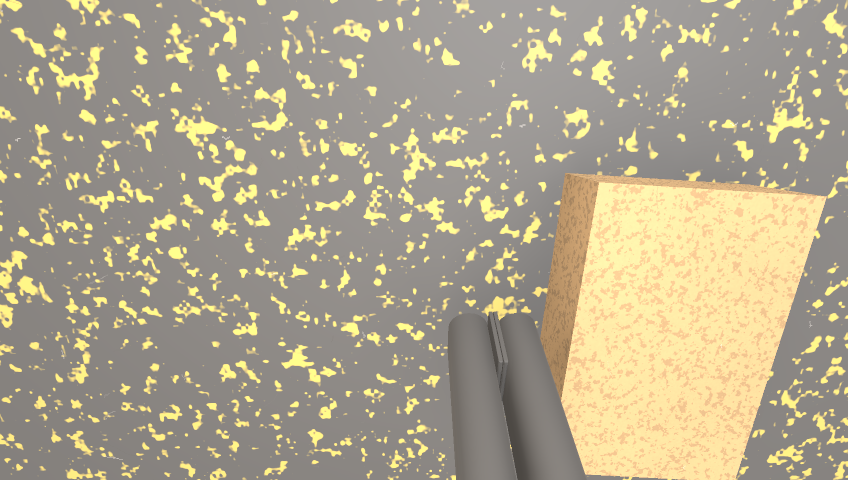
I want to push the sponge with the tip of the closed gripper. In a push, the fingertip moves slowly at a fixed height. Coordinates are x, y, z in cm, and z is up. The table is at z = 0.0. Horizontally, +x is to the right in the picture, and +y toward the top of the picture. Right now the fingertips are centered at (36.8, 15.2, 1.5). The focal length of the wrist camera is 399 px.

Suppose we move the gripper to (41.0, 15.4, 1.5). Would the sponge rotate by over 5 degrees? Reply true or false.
false

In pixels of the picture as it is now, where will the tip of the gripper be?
(619, 330)

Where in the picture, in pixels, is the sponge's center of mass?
(649, 327)

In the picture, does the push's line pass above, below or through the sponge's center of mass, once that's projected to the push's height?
Through it
